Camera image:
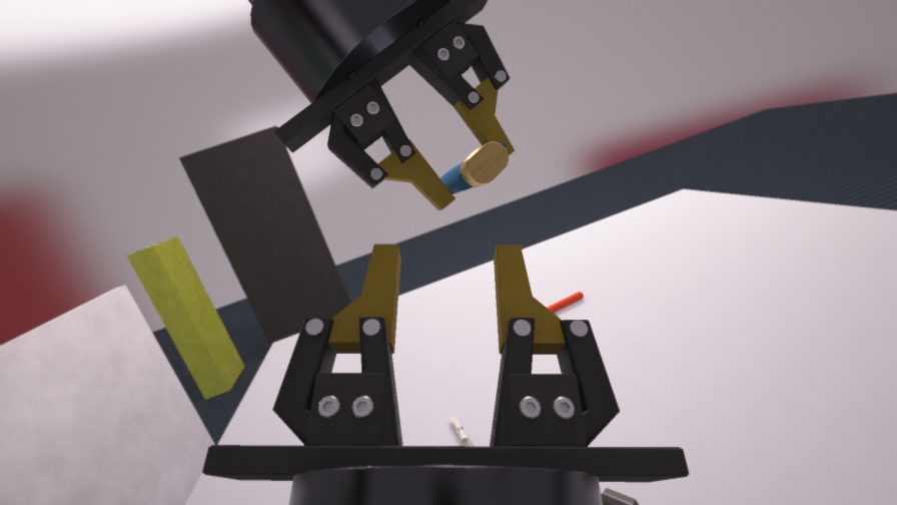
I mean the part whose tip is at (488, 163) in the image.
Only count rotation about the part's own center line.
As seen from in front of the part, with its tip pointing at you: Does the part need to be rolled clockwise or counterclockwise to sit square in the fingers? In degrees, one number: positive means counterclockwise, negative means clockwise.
-5
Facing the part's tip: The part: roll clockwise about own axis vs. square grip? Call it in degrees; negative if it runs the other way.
-5
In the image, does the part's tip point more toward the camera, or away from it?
toward
